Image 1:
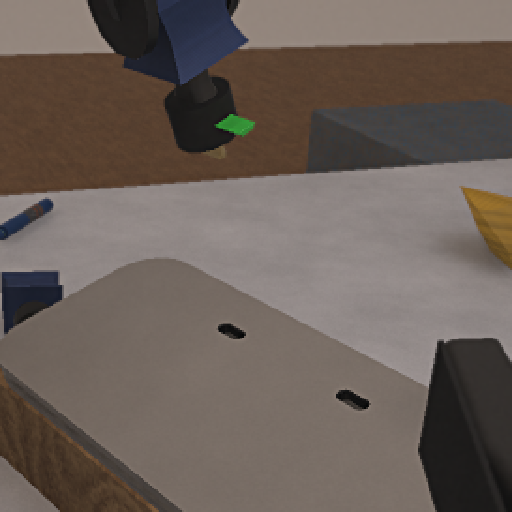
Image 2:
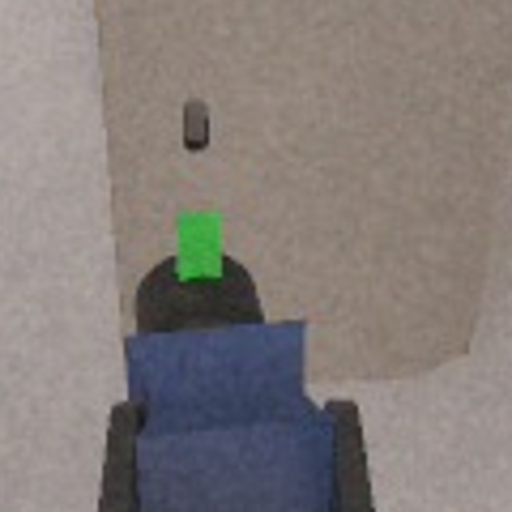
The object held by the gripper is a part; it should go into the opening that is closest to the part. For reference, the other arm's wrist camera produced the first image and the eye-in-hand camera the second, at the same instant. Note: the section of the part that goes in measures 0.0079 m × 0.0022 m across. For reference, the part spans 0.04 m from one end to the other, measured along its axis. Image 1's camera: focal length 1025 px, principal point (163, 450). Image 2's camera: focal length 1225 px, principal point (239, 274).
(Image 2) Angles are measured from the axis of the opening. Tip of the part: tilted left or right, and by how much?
Left by 6°

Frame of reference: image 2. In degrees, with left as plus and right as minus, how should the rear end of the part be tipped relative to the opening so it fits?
+6°

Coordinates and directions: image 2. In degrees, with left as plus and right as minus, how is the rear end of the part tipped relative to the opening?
-6°

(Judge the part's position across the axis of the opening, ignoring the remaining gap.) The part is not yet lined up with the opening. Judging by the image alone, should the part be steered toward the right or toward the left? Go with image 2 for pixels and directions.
Toward the right

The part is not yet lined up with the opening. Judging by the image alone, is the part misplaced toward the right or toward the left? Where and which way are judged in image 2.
Toward the left

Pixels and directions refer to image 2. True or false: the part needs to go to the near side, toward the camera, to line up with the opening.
False

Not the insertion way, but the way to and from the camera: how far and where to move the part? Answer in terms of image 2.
7 mm farther from the camera
